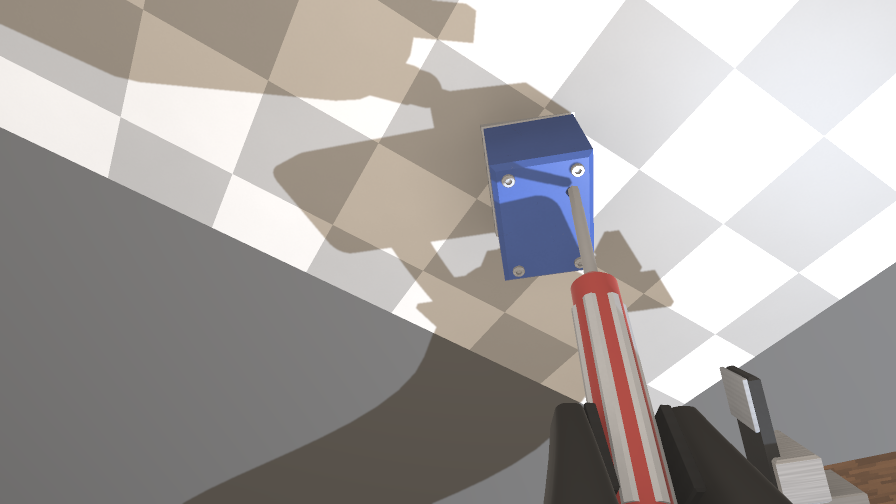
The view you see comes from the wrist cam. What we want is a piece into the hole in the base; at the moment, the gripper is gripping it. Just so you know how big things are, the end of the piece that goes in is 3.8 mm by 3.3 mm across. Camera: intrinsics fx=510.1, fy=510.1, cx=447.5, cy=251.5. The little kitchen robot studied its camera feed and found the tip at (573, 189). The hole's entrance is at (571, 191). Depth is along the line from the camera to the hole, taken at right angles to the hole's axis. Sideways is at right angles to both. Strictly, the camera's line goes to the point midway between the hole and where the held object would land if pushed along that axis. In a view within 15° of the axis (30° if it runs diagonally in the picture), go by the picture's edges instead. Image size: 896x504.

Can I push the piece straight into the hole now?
Not yet. Tilt the piece's rear end 7 deg right and 8 deg towards the camera, pivoting on its tip. Turn it 13 deg counterclockwise, as seen from its rear end. Move the piece 0.9 mm left and 2.2 mm away from the camera. Then push it straight in.
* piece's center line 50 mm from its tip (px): (599, 311)
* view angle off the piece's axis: 40 deg
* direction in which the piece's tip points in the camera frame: [0.04, -0.72, 0.69]
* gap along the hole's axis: 2.9 mm
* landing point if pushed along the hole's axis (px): (571, 185)
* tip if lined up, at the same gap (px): (573, 195)
